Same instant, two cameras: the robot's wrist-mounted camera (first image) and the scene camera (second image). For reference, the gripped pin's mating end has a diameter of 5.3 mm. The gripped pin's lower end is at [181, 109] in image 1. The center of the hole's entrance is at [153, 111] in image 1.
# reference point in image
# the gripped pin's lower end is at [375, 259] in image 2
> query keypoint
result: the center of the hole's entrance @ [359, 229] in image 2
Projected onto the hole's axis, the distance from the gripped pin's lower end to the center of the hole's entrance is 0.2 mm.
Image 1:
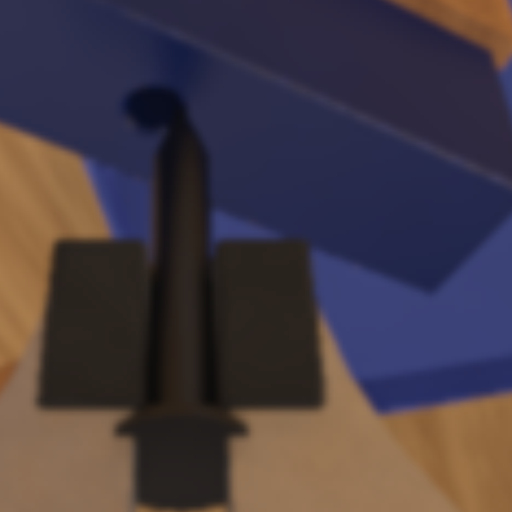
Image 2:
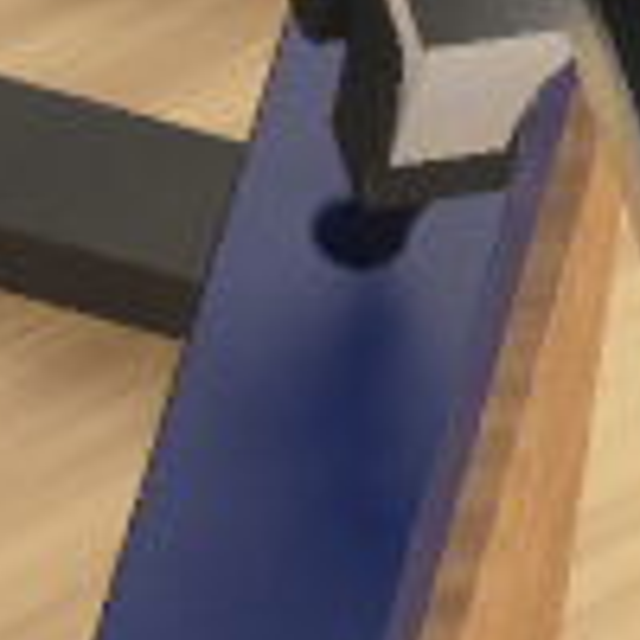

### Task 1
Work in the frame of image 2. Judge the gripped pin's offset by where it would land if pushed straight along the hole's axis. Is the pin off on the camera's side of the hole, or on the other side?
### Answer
the camera's side

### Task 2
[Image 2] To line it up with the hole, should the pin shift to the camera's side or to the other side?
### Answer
the other side

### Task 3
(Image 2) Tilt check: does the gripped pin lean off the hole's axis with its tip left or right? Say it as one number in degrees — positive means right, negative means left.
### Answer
-4
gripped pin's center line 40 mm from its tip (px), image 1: [181, 433]
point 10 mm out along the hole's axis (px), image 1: [152, 182]
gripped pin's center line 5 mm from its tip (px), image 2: [385, 216]
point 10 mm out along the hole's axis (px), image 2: [367, 145]
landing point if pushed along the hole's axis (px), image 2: [375, 260]
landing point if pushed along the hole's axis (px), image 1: [181, 108]
